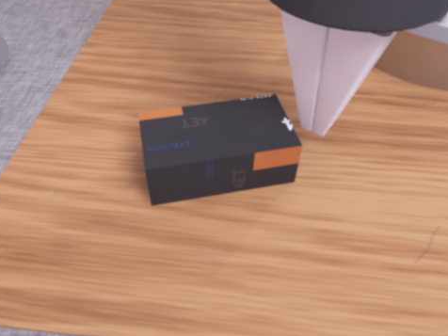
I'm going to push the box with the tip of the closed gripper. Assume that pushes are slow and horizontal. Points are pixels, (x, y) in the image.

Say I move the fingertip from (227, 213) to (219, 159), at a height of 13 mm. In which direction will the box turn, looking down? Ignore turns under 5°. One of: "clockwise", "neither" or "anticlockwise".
neither
